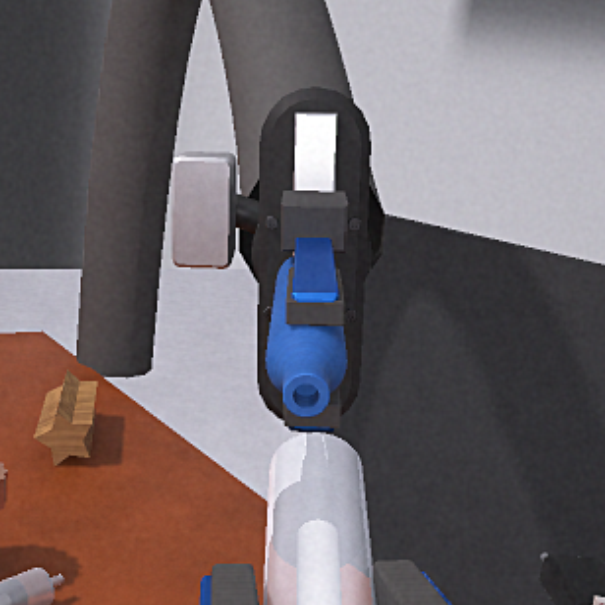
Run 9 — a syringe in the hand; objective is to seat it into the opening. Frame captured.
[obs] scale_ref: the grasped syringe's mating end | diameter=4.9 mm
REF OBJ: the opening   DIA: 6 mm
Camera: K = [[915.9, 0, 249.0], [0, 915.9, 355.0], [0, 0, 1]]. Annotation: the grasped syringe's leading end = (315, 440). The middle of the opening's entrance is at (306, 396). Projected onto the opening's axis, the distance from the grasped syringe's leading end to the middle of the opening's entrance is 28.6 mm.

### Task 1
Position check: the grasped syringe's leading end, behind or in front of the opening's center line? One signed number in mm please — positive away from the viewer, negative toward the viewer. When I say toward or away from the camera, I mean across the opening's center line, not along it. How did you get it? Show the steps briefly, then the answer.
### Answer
Tip at (315, 440), opening at (306, 396)
Gap along the axis ≈ 28.6 mm
Pushed straight in, it lands at (314, 391)
Its miss has a component of 4.9 px toward the viewer
Scale that way ≈ 4.09 px/mm
Offset = 4.9 / 4.09 = 1.2 mm
Answer: -1.2
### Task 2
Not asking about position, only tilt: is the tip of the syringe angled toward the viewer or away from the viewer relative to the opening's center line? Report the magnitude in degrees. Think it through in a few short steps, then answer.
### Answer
If it were straight, the syringe would be seen about 23° from end-on
It's seen about 33° from end-on
Its back end leans 33 - 23 = 10° away from the viewer, so its tip points toward the viewer
Answer: 10° toward
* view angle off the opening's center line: 20°
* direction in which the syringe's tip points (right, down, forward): [0.05, -0.46, 0.89]
